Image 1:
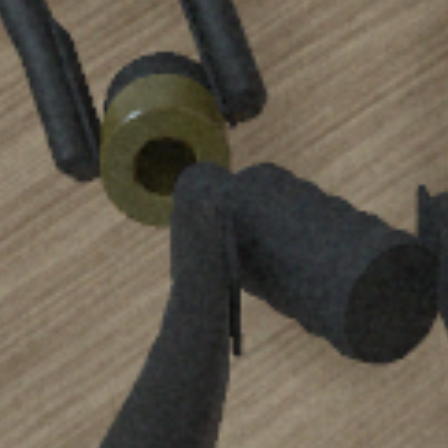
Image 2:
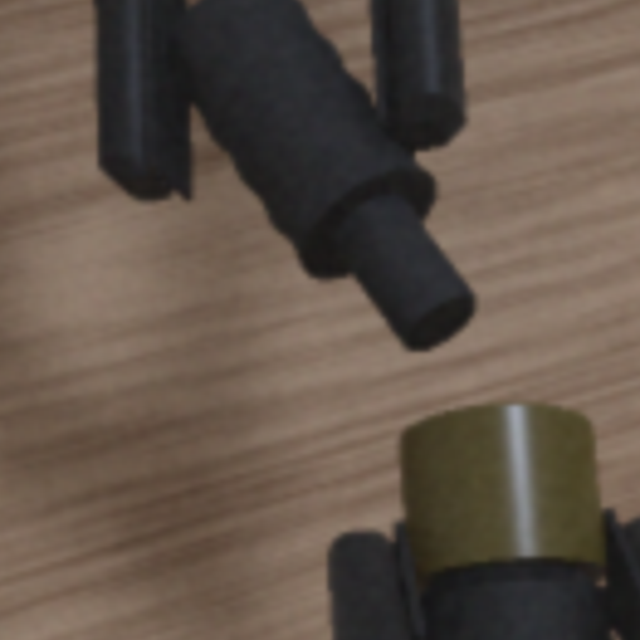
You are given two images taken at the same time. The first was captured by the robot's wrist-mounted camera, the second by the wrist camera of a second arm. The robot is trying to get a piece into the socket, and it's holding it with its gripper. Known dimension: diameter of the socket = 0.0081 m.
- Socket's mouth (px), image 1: (166, 168)
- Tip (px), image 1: (199, 190)
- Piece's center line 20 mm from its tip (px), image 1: (293, 245)
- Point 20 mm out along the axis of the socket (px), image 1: (168, 231)
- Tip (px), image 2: (441, 324)
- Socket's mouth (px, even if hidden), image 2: (495, 431)
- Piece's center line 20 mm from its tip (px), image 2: (325, 164)
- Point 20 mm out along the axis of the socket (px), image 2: (478, 218)
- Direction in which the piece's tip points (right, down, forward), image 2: [0.55, 0.75, -0.38]
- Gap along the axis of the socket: 10.2 mm
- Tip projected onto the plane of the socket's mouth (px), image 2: (449, 435)
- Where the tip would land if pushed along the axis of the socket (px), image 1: (196, 160)
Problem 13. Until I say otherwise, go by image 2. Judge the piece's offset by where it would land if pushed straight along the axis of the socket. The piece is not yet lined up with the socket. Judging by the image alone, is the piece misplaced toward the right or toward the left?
Toward the left
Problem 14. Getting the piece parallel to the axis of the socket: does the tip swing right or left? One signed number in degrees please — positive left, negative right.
28.9
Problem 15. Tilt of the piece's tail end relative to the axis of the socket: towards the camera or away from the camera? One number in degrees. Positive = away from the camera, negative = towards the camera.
8.2
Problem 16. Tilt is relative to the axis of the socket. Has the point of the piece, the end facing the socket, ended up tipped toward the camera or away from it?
Toward the camera
